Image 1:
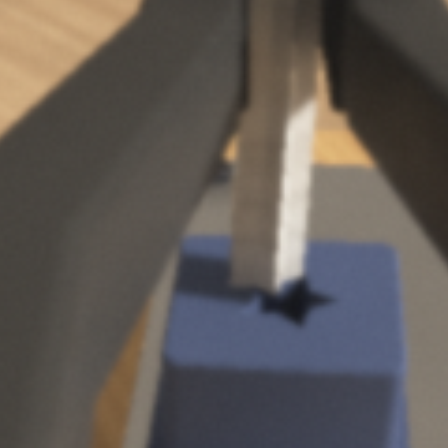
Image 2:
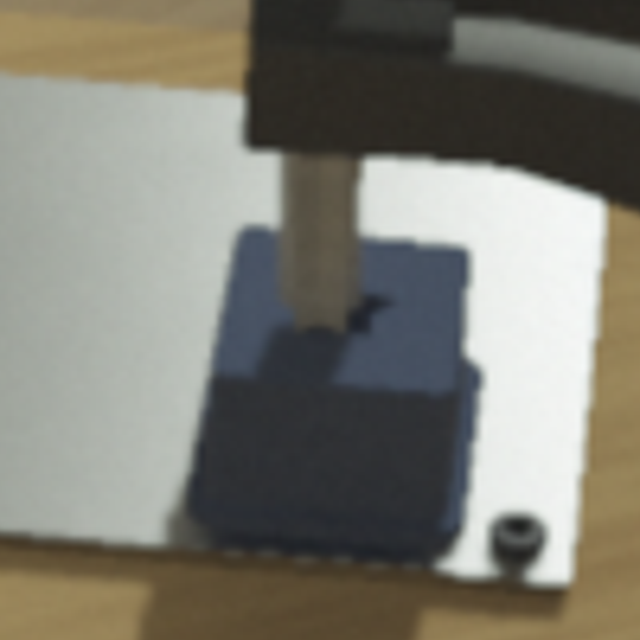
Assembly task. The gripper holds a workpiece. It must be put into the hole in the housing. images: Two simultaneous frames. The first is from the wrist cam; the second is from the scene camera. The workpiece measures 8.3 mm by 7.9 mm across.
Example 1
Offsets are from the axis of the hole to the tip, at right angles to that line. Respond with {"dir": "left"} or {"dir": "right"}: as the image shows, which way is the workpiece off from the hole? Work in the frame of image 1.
{"dir": "left"}
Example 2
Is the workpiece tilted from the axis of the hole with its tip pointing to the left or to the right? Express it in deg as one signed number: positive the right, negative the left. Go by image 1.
-1
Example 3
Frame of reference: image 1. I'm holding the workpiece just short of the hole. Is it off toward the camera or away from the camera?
It's off away from the camera.
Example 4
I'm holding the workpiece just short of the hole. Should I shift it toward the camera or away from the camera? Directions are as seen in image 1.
I should shift it toward the camera.
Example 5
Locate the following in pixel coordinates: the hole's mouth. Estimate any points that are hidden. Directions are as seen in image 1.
[287, 298]
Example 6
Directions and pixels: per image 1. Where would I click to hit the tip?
[262, 275]
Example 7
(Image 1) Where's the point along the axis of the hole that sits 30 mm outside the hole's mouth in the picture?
[300, 50]
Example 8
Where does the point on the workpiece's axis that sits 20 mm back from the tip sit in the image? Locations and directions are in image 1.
[272, 112]
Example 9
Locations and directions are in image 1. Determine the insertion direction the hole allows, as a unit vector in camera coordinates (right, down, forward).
[-0.03, 0.93, 0.37]
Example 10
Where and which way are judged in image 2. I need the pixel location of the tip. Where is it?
[320, 310]
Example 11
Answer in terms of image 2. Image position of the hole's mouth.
[343, 306]
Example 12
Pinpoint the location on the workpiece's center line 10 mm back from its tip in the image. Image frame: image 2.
[320, 230]
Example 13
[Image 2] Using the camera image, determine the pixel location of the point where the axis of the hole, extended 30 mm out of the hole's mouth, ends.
[354, 64]
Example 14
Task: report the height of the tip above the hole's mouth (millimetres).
1 mm
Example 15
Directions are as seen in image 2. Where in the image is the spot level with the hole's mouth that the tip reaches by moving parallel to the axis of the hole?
[319, 322]
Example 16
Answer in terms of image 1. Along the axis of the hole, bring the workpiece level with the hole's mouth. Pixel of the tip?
[261, 285]
